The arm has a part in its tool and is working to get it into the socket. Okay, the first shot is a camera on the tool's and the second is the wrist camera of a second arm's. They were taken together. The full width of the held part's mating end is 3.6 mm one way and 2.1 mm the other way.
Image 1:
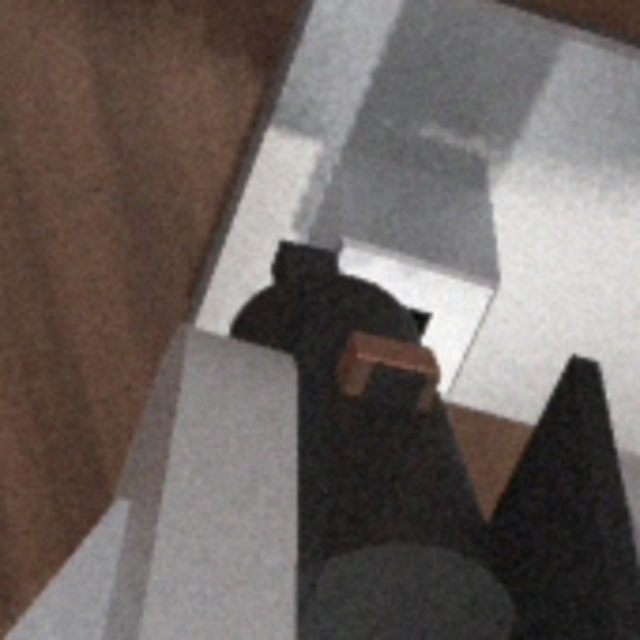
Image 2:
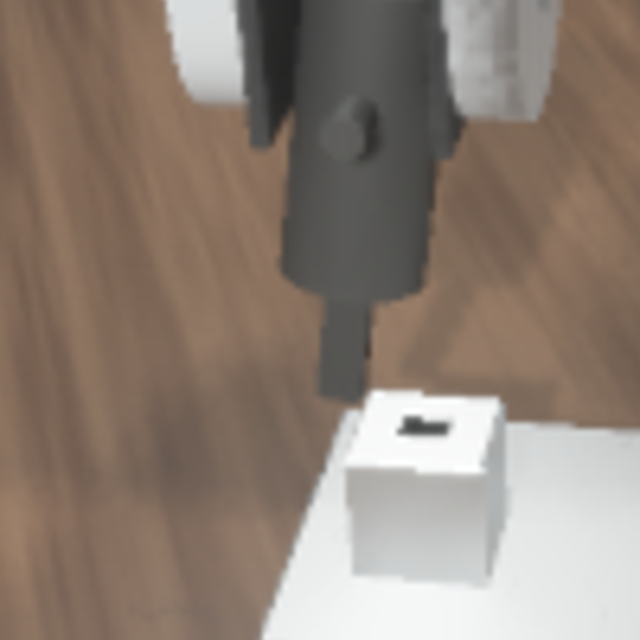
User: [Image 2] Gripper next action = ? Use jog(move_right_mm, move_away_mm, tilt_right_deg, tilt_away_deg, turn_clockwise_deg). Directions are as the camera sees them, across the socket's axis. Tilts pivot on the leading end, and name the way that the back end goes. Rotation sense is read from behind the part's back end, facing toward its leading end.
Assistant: jog(6.4, -4.5, -9, -6, 0)
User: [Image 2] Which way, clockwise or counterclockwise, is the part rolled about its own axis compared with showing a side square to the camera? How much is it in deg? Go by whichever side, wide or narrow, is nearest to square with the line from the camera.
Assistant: Hard to tell from this view: probably between 28.0° clockwise and 26.0° counterclockwise. A closer look or another angle would help.
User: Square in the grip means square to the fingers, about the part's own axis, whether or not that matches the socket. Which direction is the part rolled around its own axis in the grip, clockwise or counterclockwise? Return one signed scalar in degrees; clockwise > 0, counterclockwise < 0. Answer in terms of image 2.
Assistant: -0.5
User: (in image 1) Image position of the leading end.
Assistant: [302, 258]
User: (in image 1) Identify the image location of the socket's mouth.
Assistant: [396, 320]
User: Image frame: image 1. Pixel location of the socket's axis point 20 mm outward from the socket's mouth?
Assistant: [400, 538]
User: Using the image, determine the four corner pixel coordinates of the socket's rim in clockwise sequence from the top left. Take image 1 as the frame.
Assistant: [373, 295], [433, 313], [419, 345], [359, 327]
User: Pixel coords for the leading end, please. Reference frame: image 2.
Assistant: [340, 394]
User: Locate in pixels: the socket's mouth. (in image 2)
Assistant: [425, 427]
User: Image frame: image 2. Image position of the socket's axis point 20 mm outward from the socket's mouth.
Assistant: [412, 203]
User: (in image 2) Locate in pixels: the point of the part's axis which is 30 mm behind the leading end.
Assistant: [375, 36]
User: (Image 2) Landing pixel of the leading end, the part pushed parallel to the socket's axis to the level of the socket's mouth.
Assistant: [341, 399]
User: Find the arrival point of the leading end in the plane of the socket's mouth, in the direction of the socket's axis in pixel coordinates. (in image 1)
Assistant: [302, 254]
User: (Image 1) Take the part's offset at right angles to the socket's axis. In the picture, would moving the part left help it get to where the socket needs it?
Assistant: No
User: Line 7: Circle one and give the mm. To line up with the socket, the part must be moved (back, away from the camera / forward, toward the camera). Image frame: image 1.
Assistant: Back, away from the camera, 4.9 mm
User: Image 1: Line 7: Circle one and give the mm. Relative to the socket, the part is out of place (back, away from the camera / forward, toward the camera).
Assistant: Forward, toward the camera, 4.9 mm
